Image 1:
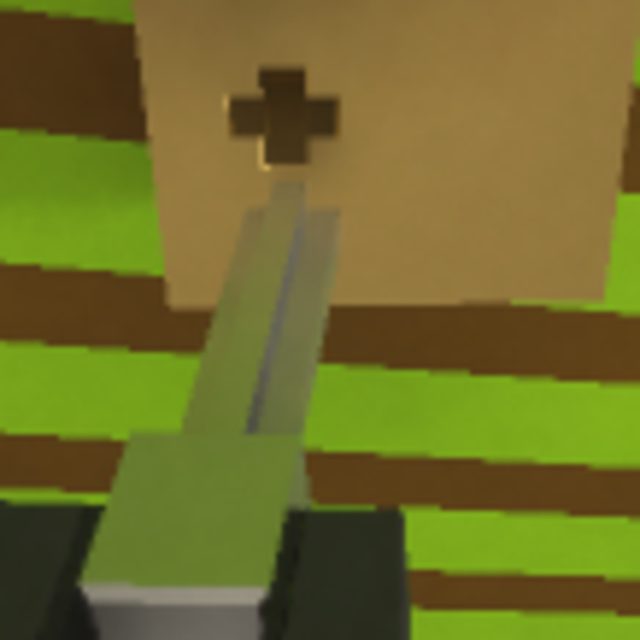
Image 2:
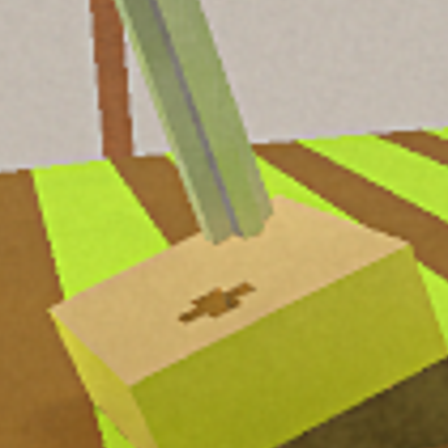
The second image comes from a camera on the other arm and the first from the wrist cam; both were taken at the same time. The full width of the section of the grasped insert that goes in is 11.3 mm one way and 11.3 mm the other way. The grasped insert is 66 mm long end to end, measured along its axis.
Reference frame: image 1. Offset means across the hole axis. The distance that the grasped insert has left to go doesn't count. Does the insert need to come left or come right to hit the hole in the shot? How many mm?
Left, 1.7 mm
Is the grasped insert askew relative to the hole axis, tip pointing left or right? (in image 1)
right
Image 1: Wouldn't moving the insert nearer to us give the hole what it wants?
Yes
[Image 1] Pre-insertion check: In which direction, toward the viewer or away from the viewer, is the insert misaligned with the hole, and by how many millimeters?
Away from the viewer, 8.5 mm
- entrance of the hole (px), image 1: [284, 118]
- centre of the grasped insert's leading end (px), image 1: [295, 219]
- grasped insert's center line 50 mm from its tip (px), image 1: [220, 520]
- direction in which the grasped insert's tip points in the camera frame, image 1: [0.04, -0.66, 0.75]
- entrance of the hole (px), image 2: [216, 302]
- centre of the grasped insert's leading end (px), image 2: [240, 229]
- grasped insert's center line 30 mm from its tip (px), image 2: [179, 61]
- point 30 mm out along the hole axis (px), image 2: [144, 133]
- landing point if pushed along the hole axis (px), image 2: [260, 277]
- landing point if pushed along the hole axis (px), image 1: [296, 179]
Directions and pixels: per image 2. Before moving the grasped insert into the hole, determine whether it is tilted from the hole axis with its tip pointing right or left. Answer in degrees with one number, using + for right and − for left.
-2
